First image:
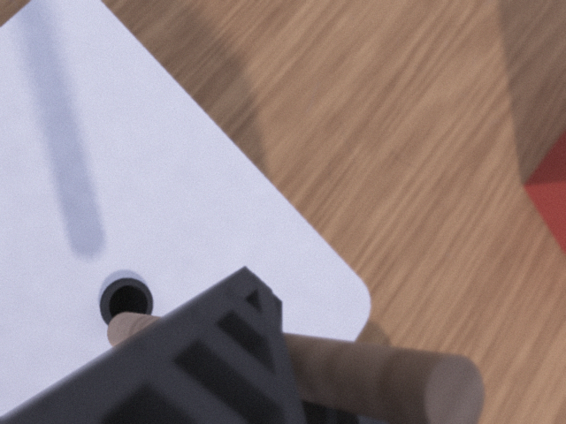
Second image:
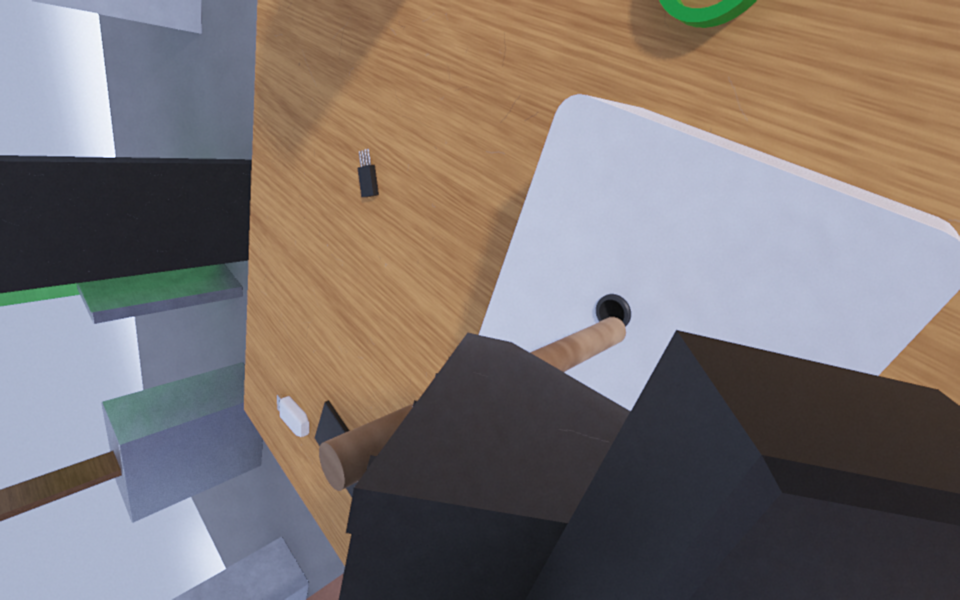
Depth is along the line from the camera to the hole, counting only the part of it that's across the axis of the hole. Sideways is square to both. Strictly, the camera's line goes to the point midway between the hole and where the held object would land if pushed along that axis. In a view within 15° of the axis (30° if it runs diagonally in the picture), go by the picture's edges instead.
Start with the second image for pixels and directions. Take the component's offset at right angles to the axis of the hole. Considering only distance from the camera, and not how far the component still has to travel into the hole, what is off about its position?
It is too close to the camera
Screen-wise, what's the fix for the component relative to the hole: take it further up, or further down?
Take it further up on the screen.
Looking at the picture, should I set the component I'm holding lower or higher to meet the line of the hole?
higher
